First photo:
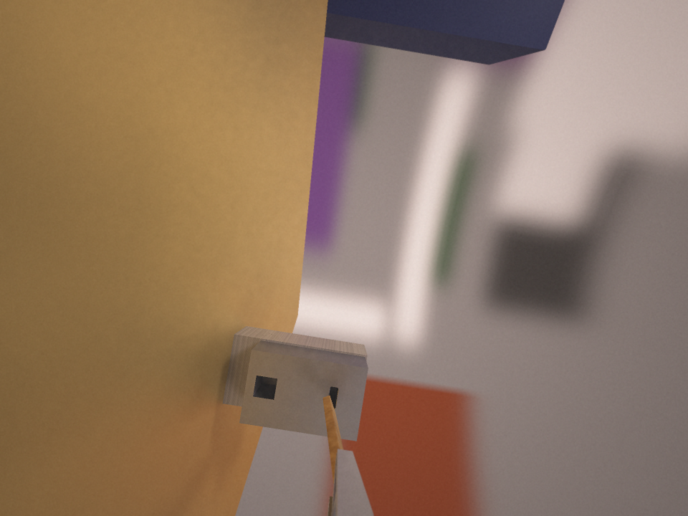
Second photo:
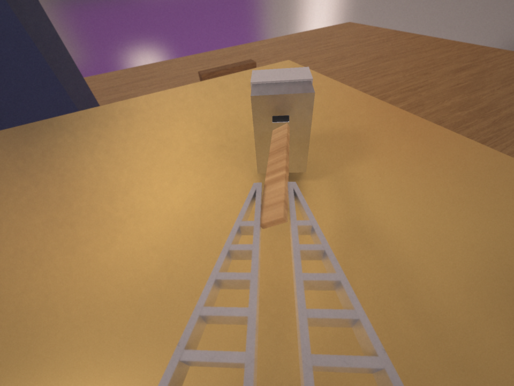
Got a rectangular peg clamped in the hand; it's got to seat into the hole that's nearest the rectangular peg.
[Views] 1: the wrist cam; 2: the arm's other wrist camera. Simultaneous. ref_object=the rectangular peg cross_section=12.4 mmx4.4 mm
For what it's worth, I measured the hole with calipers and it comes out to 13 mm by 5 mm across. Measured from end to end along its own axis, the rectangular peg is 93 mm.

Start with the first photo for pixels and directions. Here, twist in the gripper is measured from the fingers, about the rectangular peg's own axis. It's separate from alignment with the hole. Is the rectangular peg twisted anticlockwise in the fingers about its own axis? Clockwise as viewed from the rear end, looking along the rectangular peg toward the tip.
Yes
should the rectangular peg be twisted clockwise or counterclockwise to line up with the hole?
clockwise
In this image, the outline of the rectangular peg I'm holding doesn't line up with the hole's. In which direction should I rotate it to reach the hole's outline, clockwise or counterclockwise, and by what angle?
Clockwise, 27°.
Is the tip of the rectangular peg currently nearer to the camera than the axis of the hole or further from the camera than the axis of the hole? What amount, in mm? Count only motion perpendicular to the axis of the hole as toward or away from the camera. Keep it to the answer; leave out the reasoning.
Nearer, 0.3 mm
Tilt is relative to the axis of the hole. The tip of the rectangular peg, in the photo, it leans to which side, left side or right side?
left
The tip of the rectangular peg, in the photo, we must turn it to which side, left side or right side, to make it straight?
right
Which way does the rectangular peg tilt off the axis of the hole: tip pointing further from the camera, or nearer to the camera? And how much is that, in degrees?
Further, 4 degrees
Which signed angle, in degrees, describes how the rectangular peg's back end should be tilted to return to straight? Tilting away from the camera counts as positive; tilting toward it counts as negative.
+4°
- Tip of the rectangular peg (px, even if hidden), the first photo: x=329, y=406
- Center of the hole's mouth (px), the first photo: x=332, y=398
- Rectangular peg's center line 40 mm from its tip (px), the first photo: x=335, y=443
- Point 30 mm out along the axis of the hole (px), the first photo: x=331, y=424
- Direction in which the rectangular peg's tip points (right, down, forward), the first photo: [-0.12, 0.07, 0.99]
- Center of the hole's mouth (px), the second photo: x=280, y=119
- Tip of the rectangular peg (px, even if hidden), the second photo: x=281, y=128
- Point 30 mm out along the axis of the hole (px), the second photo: x=282, y=140
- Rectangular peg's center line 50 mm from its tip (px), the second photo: x=277, y=167
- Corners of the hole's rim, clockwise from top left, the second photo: x=272, y=116, x=289, y=115, x=289, y=121, x=272, y=122
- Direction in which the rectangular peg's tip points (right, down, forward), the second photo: [0.12, -0.65, 0.75]
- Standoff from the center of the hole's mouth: 11.4 mm
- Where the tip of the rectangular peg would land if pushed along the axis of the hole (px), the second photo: x=280, y=121
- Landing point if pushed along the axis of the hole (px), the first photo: x=329, y=397
